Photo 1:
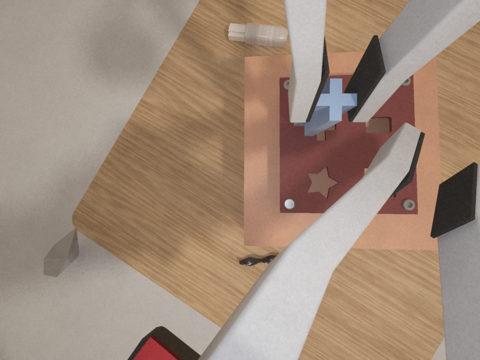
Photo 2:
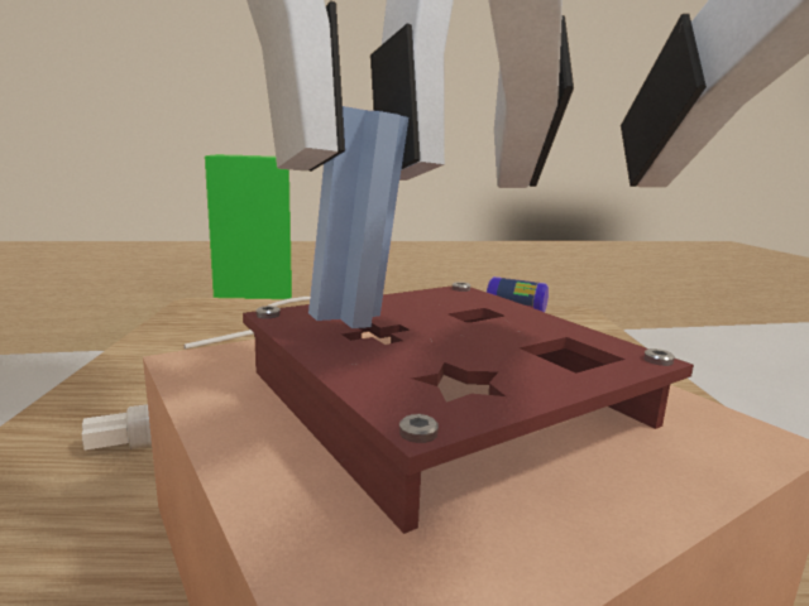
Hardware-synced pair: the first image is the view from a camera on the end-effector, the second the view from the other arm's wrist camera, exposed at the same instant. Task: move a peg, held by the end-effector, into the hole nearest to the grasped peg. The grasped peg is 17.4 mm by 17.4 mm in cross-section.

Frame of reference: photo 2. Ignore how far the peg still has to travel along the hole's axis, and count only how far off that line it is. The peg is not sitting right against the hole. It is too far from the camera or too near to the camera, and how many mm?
Too near to the camera, by 2.7 mm.

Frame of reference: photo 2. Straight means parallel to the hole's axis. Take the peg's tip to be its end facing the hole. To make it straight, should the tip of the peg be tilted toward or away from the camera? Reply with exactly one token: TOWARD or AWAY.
TOWARD

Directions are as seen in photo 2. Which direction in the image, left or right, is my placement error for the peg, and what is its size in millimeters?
Left, 8.0 mm

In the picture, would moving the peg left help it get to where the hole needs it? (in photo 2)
No

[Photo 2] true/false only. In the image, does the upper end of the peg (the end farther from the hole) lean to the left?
false

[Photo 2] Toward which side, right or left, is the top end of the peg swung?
right
